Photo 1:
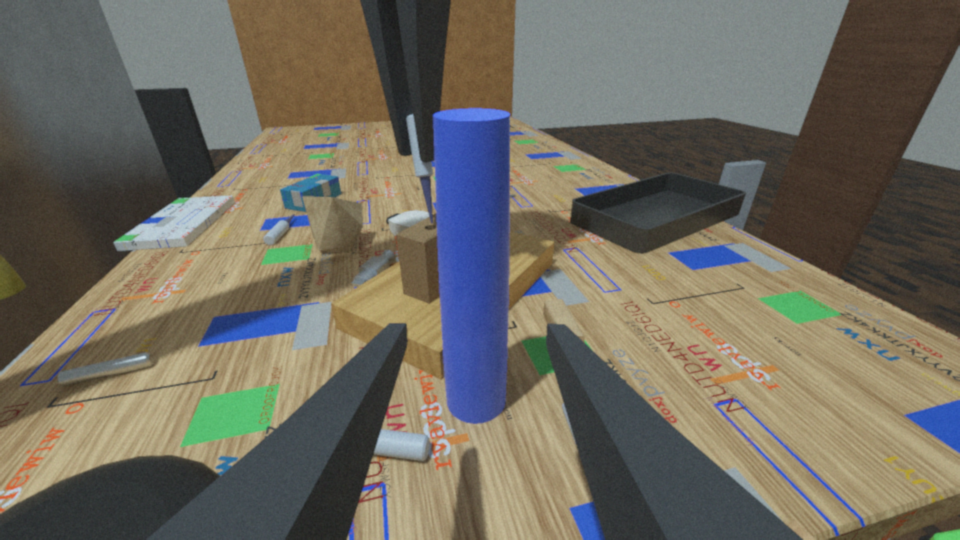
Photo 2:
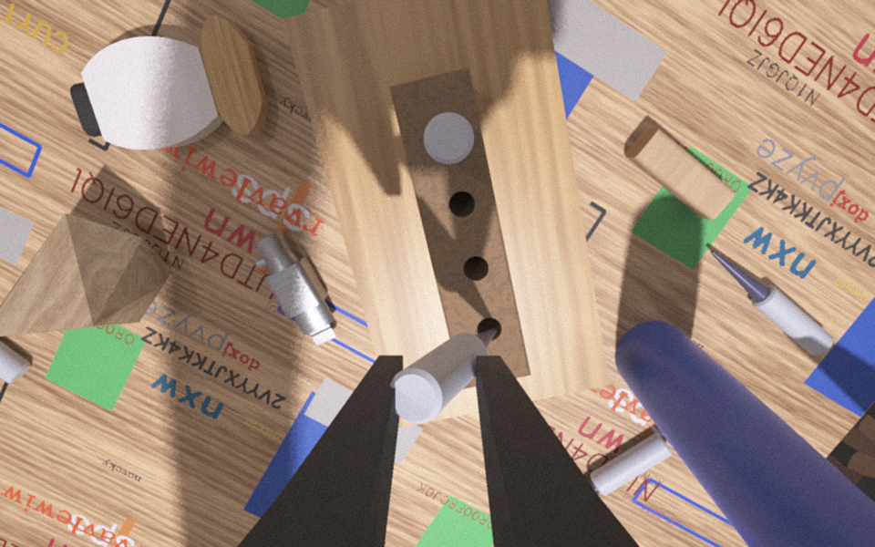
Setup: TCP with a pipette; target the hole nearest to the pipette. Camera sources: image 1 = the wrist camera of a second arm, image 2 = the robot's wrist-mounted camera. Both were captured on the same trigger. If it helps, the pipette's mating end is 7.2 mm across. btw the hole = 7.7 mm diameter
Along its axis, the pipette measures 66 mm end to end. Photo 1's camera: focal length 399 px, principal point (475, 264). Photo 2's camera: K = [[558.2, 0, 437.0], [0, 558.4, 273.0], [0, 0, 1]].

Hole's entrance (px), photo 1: (430, 227)
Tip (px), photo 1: (432, 223)
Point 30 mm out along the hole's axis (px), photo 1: (427, 182)
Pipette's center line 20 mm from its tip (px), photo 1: (427, 191)
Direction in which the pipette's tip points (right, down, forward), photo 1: [0.14, 0.98, 0.17]
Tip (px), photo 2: (494, 330)
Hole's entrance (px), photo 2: (489, 329)
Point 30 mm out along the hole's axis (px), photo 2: (499, 369)
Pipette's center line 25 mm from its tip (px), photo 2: (471, 349)
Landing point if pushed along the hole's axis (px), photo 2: (493, 327)
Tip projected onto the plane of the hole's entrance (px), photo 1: (432, 227)
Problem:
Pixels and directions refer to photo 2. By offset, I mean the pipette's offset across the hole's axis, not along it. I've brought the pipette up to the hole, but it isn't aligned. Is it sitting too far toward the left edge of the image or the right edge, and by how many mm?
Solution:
The right edge, 1 mm
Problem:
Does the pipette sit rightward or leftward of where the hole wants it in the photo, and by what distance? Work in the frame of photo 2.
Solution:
Rightward, 1 mm
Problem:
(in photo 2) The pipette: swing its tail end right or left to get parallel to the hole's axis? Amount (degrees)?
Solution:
Right, 16°
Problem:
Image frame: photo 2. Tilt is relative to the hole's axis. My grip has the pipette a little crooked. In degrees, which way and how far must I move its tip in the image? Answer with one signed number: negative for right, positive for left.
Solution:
16°
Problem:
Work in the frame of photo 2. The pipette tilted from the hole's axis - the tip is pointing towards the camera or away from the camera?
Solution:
Away
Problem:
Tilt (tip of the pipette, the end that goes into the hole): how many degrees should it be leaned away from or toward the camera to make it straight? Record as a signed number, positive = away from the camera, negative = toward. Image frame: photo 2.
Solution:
-13°
